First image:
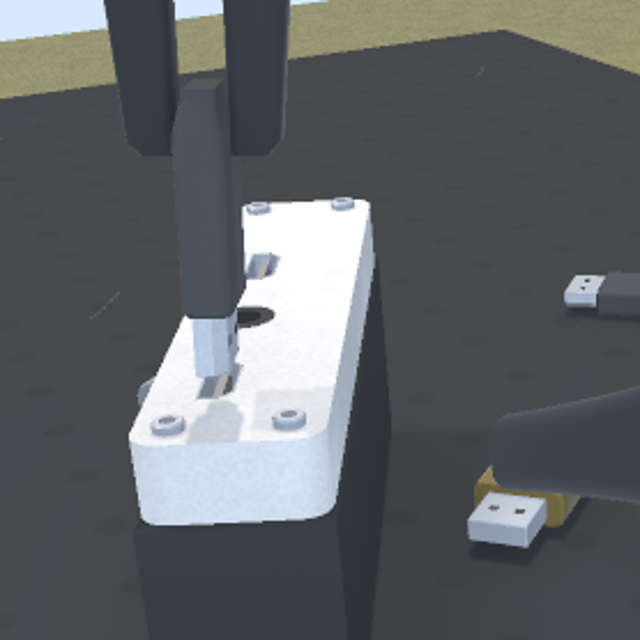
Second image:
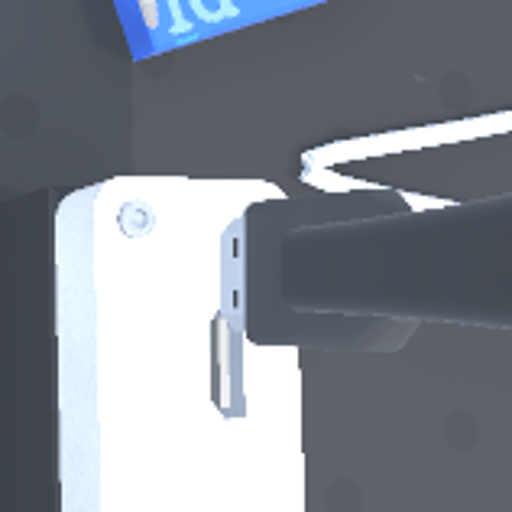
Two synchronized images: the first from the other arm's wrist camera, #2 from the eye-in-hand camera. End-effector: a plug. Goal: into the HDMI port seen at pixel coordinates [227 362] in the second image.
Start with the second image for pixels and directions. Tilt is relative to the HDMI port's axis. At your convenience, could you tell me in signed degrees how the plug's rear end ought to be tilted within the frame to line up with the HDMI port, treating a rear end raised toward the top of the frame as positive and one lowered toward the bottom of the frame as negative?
+4°
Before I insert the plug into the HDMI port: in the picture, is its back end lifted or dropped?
Dropped
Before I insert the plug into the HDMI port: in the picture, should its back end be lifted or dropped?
Lifted
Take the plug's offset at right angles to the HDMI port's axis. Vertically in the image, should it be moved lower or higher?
Lower
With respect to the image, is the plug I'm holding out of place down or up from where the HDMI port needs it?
up
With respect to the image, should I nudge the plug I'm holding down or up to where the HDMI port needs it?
down
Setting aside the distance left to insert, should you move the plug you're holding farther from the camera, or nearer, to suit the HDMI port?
Farther
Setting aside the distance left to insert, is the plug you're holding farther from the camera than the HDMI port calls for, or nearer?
Nearer
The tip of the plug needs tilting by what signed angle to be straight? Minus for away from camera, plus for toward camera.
+3°
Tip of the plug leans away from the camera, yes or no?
Yes
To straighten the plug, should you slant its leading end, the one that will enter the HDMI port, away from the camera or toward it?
toward
